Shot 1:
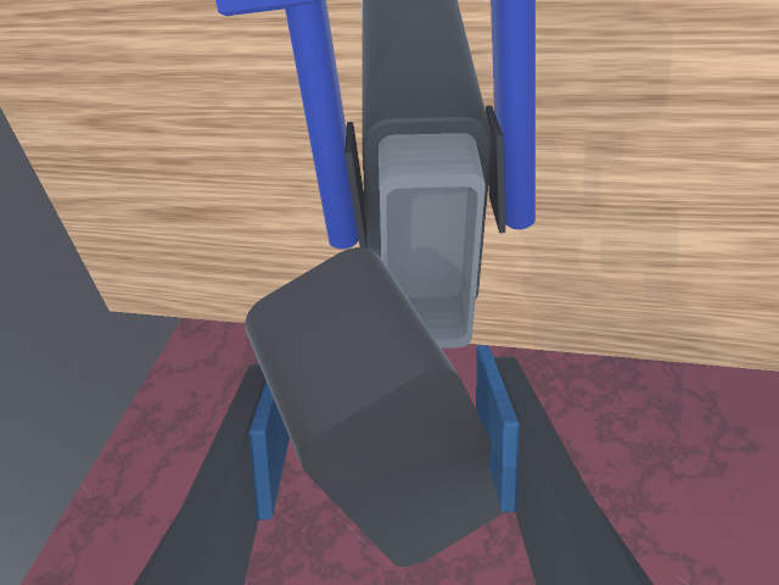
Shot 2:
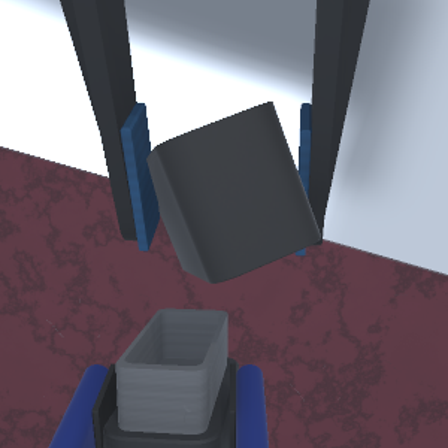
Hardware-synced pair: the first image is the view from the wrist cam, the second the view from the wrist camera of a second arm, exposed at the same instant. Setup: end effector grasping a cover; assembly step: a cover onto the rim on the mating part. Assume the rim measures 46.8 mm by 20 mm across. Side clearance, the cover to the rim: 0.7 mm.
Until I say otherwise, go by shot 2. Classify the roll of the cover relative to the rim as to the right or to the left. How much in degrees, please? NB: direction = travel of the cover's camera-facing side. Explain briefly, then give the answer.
Across its leading end, its midline runs from (194, 276) to (291, 235)
Matched to the rim, that would run from (194, 274) to (293, 237)
So it's rolled about 20° to the right
Answer: Right, 20°
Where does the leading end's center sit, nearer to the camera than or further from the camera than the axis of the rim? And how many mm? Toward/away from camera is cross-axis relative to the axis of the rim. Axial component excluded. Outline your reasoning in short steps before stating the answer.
Shot 2: leading end at (243, 256), rim at (178, 334)
Shot 1: leading end at (356, 358), rim at (429, 270)
Let g be the gap along the axis, d the offset away from shot 2's camera, and s the offset to the right in shot 2
s ≈ 16.0 mm
In shot 2 it looks 19.2 mm out along the axis: 0.95 g + 0.31 d - 0.02 s = 19.2
In shot 1 it looks 15.4 mm out along the axis: 0.65 g + 0.76 d + 0.03 s = 15.4
Solving: g = 19.6 mm, d = 2.9 mm
Answer: Further, 2.9 mm
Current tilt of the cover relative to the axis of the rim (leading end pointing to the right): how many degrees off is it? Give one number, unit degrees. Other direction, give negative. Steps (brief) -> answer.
Leading end at (243, 256)
20 mm back along its center line: (213, 178)
If it were straight, that would be at (244, 173)
The difference has a component of 30.9 px to the left
At about 4.18 px/mm, that's 30.9 / 4.18 = 7.4 mm
Its rear end leans asin(7.4 / 20) = 22° that way, so its leading end points to the right
Answer: 22
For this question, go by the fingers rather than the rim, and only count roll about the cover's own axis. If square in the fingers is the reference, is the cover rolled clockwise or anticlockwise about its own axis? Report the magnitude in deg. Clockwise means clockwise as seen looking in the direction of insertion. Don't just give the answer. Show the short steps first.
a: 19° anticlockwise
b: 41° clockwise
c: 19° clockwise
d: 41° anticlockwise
Across its leading end, its midline runs from (194, 276) to (291, 235)
Square in the fingers, that would run from (194, 274) to (293, 237)
So it's rolled about 19° anticlockwise
Answer: a
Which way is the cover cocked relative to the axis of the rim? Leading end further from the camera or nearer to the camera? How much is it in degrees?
Nearer, 4°
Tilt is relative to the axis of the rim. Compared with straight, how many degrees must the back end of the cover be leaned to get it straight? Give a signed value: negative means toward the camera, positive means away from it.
-4°
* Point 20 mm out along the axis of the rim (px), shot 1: (437, 339)
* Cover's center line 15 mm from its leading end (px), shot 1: (387, 415)
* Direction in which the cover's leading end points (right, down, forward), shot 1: [-0.40, -0.62, 0.67]
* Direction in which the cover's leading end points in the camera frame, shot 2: [0.36, 0.91, 0.20]
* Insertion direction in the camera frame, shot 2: [-0.01, 0.96, 0.27]
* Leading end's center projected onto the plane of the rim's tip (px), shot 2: (242, 331)
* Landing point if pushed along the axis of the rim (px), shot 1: (356, 290)
